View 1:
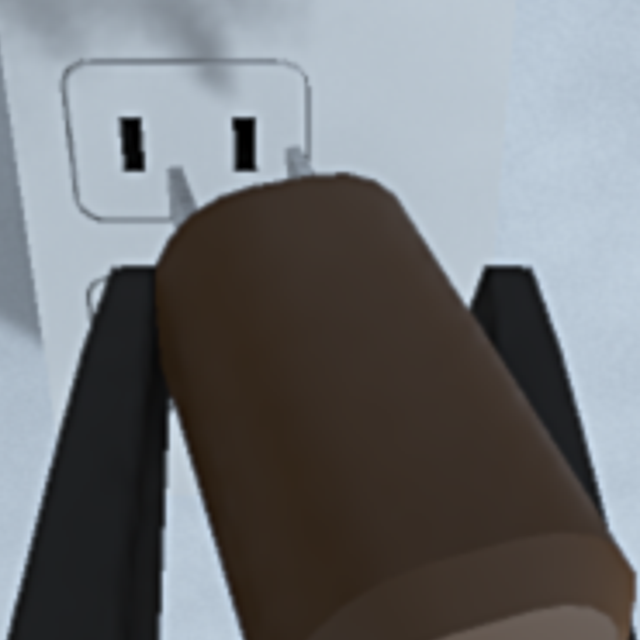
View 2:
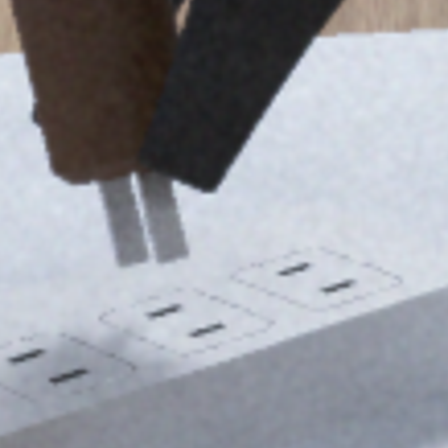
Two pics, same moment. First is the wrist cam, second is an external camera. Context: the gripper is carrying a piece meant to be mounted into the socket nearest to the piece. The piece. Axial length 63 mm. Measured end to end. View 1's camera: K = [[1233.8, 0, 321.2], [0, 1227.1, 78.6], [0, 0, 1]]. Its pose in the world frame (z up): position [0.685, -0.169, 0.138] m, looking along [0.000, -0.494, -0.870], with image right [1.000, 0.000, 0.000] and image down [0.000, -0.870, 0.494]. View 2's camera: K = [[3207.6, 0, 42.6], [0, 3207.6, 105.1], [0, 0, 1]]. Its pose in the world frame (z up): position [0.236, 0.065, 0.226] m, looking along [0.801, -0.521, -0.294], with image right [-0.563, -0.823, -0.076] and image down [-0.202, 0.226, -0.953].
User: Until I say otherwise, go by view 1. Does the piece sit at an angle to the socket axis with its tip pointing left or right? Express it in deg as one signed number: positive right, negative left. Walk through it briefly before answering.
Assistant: Tip at x=234, y=179
50 mm back along its center line: x=404, y=558
If it were straight, that would be at x=190, y=580
The difference has a component of 211.2 px right
At about 14.01 px/mm, that's 211.2 / 14.01 = 15.1 mm
Its back end leans asin(15.1 / 50) = 18° that way, so its tip points left
Answer: -18
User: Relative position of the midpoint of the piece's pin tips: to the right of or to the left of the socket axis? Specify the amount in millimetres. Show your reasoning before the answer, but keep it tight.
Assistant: Tip at x=234, y=179, socket at x=188, y=144
Gap along the axis ≈ 10.0 mm
Pushed straight in, it lands at x=239, y=129
Its miss has a component of 48.7 px right
Scale that way ≈ 8.9 px/mm
Offset = 48.7 / 8.9 = 5.5 mm
Answer: 5.5 mm right
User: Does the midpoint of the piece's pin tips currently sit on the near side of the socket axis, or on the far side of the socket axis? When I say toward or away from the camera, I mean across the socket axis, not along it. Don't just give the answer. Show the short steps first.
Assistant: View 1: tip at x=234, y=179, socket at x=188, y=144
View 2: tip at x=153, y=263, socket at x=185, y=320
Let g be the gap along the axis, d the offset away from view 1's camera, and s the offset to the right in view 1
s ≈ 5.5 mm
In view 1 it looks 2.9 mm out along the axis: 0.55 g + 0.84 d - 0.03 s = 2.9
In view 2 it looks 10.6 mm out along the axis: 0.93 g + 0.16 d + 0.32 s = 10.6
Solving: g = 10.0 mm, d = -2.9 mm
Answer: near side
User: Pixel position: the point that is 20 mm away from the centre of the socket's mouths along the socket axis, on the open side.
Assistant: x=169, y=252
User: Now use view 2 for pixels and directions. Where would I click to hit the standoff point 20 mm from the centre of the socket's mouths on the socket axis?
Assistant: x=178, y=214
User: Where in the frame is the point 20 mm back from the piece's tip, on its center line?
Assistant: x=127, y=153
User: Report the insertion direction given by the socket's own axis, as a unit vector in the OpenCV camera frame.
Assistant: [0.08, 0.95, 0.29]
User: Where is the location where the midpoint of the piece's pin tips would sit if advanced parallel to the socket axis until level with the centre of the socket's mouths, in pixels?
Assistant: x=157, y=315
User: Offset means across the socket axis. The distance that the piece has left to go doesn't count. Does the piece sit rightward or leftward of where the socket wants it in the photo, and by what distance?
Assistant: Leftward, 5.0 mm
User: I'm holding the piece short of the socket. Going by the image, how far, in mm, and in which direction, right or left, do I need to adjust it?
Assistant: 5.0 mm, right
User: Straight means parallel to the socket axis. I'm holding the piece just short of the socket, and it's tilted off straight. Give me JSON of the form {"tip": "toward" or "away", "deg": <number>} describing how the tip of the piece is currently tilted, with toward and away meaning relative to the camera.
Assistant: {"tip": "toward", "deg": 15}
